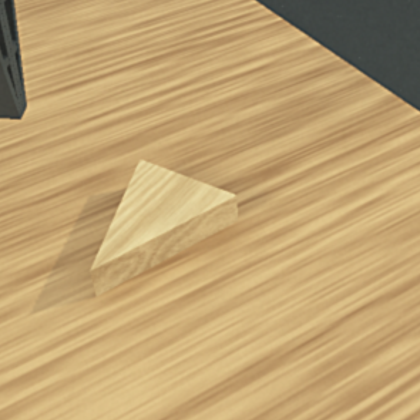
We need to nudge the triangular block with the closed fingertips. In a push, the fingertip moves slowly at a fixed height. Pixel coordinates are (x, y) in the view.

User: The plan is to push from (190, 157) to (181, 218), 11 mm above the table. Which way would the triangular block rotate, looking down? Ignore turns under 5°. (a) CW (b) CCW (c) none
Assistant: a

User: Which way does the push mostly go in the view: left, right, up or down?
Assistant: down
